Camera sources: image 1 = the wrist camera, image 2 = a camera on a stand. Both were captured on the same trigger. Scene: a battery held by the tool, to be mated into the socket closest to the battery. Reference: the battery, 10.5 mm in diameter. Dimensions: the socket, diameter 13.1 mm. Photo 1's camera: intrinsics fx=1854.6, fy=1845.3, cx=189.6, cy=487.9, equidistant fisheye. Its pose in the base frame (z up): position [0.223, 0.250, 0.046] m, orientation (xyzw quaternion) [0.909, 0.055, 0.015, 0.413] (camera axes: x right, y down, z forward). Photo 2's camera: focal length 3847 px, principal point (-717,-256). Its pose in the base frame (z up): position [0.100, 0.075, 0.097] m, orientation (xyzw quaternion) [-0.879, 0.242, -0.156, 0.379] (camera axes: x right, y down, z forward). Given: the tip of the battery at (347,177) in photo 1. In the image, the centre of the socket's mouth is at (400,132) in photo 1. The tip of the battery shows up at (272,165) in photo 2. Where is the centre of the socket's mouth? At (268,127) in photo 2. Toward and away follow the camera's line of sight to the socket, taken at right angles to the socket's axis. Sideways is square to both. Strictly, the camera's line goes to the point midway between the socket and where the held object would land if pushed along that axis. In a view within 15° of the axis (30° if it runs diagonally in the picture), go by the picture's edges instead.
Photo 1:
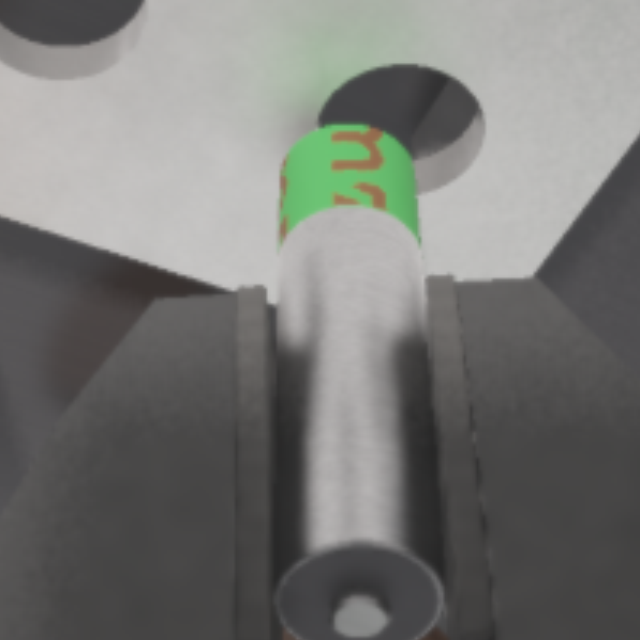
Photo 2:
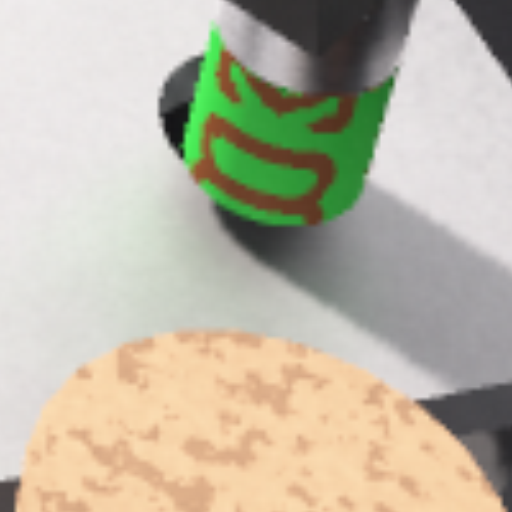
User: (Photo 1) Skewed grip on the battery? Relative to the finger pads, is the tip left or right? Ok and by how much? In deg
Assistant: 1.2 deg right
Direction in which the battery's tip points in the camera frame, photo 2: [-0.03, 0.77, 0.64]
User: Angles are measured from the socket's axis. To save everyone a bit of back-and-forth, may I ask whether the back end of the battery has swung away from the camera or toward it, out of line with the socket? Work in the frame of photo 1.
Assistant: Toward
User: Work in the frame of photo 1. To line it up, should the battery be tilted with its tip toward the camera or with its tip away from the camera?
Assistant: Tilt it 4.1° with its tip toward the camera.
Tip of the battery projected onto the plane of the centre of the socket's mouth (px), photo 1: (346,161)
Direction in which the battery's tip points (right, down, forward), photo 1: [0.05, -0.71, 0.71]
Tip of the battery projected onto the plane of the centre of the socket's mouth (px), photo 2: (263,188)
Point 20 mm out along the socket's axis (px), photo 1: (419,309)
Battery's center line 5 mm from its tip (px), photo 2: (289,104)
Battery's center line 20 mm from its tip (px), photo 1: (352,344)
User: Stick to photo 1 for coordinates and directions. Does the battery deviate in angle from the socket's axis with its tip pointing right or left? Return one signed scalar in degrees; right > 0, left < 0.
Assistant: 1.0
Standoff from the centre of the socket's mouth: 2 mm
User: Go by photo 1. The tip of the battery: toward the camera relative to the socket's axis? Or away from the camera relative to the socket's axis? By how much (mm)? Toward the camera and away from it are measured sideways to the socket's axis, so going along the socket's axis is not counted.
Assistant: 2 mm away
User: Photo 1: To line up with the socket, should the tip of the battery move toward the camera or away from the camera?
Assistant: Toward
